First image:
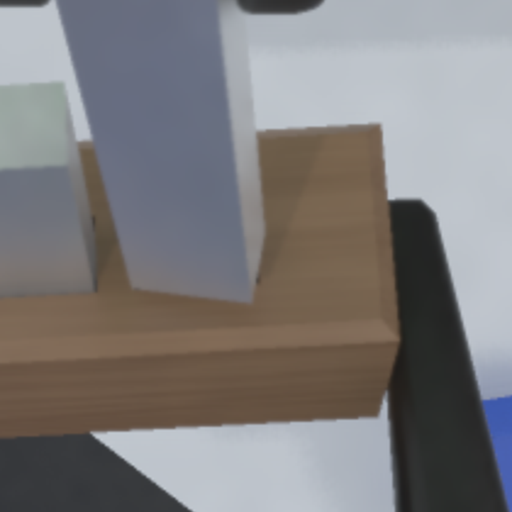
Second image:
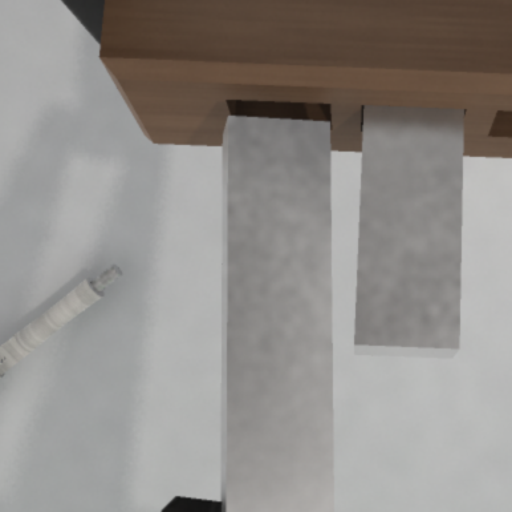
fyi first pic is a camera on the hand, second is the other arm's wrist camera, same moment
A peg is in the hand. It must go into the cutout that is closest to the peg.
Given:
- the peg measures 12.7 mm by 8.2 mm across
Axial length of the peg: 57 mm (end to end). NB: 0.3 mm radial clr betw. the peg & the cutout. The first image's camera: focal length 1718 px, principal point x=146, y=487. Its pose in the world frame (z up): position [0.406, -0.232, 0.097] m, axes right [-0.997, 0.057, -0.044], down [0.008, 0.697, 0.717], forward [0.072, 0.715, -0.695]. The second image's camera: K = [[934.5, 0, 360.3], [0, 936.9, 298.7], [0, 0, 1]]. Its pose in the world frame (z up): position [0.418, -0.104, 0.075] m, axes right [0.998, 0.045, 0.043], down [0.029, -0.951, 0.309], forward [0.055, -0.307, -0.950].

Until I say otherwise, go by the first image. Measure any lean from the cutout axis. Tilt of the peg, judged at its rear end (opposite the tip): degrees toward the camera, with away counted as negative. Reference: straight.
-4°
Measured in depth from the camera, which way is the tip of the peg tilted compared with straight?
Toward the camera
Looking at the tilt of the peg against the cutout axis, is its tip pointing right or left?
right
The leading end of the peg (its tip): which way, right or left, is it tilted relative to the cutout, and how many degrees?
Right, 3°
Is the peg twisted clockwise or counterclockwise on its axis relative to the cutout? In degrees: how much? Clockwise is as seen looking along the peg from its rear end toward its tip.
clockwise, 13 deg
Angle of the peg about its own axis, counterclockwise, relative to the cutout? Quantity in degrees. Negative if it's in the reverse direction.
-13
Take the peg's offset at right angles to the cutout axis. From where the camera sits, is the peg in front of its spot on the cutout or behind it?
in front
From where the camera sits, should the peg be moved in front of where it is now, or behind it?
behind
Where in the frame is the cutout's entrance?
x=194, y=248
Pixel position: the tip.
x=198, y=260
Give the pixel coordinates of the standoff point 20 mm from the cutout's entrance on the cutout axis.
x=190, y=166
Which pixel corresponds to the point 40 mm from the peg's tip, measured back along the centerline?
x=160, y=45
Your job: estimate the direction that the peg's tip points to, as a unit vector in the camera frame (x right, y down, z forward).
[0.11, 0.32, 0.94]
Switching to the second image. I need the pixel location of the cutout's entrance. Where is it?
x=280, y=115
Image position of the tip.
x=275, y=128
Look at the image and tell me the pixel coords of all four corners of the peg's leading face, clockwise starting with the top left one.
x=228, y=115, x=330, y=121, x=318, y=141, x=222, y=135
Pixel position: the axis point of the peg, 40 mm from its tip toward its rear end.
x=275, y=446
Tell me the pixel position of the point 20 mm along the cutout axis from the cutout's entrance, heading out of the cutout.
x=271, y=263
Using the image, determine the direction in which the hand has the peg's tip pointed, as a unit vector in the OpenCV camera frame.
[-0.01, -0.99, 0.13]
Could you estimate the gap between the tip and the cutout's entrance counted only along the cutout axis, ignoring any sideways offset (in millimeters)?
2.9 mm
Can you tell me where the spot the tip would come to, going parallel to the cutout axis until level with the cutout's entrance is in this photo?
x=276, y=107
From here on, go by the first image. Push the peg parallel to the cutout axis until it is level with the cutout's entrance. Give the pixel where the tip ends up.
x=199, y=270
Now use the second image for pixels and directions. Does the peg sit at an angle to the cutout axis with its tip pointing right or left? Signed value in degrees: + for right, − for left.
-3
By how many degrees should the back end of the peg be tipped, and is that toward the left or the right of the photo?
3°, toward the left.
